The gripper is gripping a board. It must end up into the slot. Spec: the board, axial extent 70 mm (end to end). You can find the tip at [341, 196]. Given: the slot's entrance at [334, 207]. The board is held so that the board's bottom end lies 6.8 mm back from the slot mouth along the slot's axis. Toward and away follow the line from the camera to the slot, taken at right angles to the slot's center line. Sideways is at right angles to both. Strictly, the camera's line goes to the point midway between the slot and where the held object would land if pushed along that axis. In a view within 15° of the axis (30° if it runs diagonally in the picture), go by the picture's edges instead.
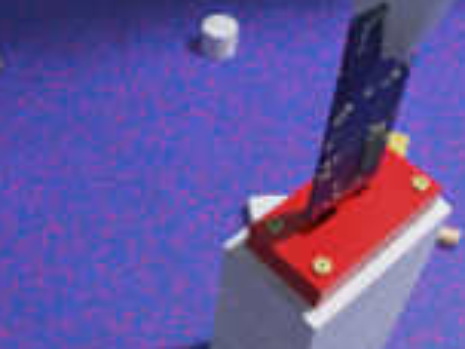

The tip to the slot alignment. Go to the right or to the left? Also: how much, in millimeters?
1.0 mm left
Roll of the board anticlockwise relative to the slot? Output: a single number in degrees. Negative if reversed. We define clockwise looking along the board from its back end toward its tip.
-5
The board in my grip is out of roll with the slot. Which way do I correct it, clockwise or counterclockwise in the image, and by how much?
Counterclockwise, by 5°.
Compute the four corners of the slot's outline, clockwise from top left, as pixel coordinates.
[296, 229], [361, 179], [370, 185], [304, 237]
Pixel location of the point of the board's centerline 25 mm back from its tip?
[358, 137]
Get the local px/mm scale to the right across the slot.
3.4
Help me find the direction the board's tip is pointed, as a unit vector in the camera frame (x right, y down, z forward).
[-0.03, 0.68, 0.73]
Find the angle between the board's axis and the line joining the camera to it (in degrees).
41
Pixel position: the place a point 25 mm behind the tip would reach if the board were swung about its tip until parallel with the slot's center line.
[358, 137]
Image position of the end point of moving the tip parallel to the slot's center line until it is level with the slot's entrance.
[336, 211]
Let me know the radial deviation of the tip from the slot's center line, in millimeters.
1.7
